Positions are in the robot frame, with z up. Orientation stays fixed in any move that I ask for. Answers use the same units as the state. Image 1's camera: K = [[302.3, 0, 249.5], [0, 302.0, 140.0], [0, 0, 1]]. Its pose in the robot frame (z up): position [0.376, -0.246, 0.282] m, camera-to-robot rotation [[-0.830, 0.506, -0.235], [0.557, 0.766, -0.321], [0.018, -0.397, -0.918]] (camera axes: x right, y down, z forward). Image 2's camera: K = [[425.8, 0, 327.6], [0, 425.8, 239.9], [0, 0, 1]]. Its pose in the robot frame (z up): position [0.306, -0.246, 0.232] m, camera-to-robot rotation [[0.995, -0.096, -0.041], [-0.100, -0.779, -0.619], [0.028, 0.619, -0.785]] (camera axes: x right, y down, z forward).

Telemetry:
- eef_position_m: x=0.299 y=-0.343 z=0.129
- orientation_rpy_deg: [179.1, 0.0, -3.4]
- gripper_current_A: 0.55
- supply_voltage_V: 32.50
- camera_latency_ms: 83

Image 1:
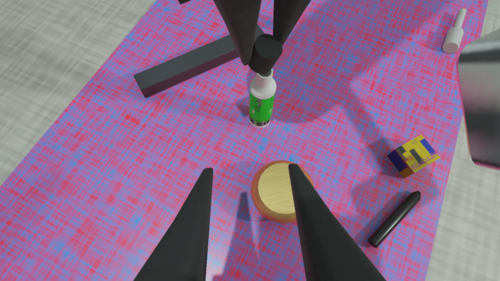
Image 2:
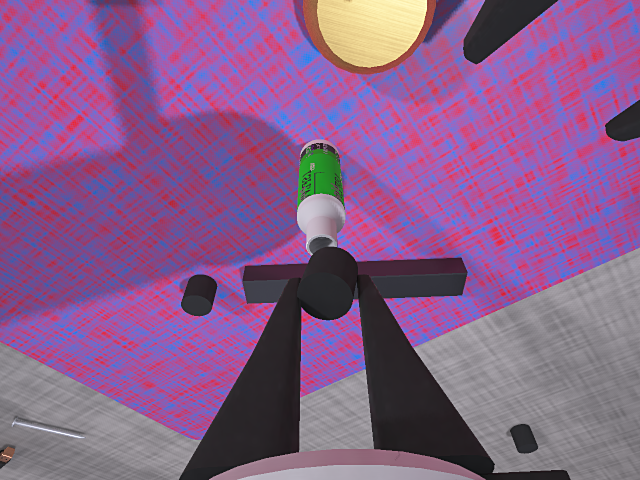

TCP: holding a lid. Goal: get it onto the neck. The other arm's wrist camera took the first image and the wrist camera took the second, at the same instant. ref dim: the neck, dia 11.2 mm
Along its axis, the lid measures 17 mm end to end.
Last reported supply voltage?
32.50 V
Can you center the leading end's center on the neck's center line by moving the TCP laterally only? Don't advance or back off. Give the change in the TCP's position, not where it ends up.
x=-0.003 y=0.002 z=0.000
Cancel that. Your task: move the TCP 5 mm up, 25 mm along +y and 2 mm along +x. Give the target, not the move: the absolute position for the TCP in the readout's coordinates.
x=0.301 y=-0.318 z=0.134
